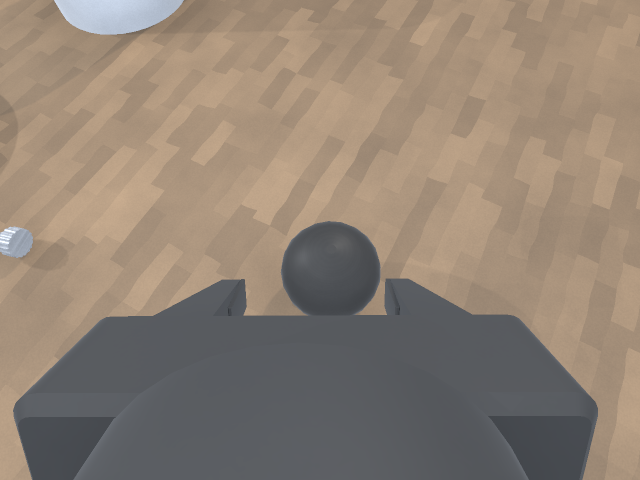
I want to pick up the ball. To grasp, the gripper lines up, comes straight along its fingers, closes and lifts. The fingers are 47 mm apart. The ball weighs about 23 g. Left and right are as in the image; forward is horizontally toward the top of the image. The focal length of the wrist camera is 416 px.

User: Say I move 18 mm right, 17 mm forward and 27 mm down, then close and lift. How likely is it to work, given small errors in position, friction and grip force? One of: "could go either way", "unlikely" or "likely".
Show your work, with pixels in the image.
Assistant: Open fingertips: [303, 274] and [417, 274]
Their height above the table: 25 mm
Way in: a finger hits the ball at [301, 287].
Answer: unlikely
